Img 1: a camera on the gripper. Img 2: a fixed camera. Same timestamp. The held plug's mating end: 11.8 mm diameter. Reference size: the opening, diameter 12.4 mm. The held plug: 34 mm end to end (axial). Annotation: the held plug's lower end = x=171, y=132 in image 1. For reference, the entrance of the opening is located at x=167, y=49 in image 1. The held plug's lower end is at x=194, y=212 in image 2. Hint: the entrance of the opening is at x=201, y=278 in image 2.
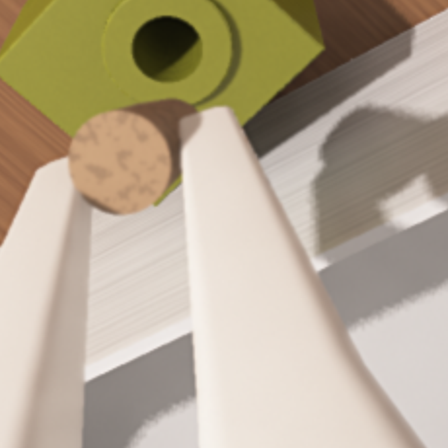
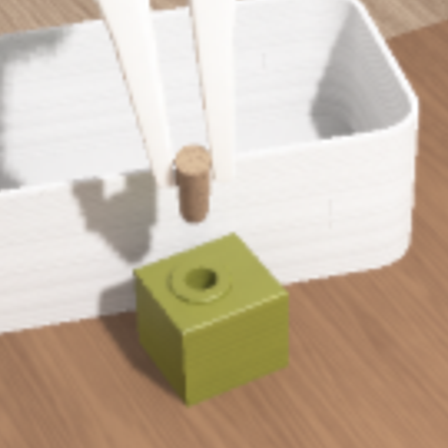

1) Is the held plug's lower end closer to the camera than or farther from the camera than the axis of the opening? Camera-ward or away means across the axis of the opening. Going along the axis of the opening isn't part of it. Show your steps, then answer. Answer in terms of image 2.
Image 2: tip at x=194, y=212, opening at x=201, y=278
Image 1: tip at x=171, y=132, opening at x=167, y=49
Let g be the gap along the axis, d the offset away from image 2's camera, and s the offset to the right in image 2
s ≈ -1.3 mm
In image 2 it looks 24.0 mm out along the axis: 0.75 g + 0.66 d = 24.0
In image 1 it looks 12.0 mm out along the axis: 0.35 g + 0.82 d + 0.45 s = 12.0
Solving: g = 29.6 mm, d = 2.7 mm
=> farther

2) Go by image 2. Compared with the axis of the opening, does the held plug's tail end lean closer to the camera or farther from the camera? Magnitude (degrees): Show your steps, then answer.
Tip at x=194, y=212
30 mm back along its center line: x=193, y=166
If it were straight, that would be at x=190, y=144
The difference has a component of 18.0 px closer to the camera
At about 1.75 px/mm, that's 18.0 / 1.75 = 10.3 mm
Its tail end leans asin(10.3 / 30) = 20° that way, so its tip points farther from the camera
=> closer, 20 degrees

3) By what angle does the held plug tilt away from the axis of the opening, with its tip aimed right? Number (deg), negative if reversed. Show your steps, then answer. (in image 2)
Tip at x=194, y=212
30 mm back along its center line: x=193, y=166
If it were straight, that would be at x=190, y=144
The difference has a component of 1.6 px right
At about 2.92 px/mm, that's 1.6 / 2.92 = 0.5 mm
Its tail end leans asin(0.5 / 30) = 1° that way, so its tip points left
=> -1
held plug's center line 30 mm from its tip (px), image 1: x=127, y=158
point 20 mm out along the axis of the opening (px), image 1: x=161, y=94
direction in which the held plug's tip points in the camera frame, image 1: [0.21, -0.09, 0.97]
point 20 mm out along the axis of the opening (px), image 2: x=199, y=237
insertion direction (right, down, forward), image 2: [0.04, 0.78, 0.63]
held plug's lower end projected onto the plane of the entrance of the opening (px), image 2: x=197, y=274
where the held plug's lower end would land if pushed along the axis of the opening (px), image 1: x=179, y=60

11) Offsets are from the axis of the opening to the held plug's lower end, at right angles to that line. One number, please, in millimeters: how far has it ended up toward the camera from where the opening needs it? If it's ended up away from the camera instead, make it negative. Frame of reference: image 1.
-1.7 mm

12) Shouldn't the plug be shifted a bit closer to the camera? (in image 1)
Yes
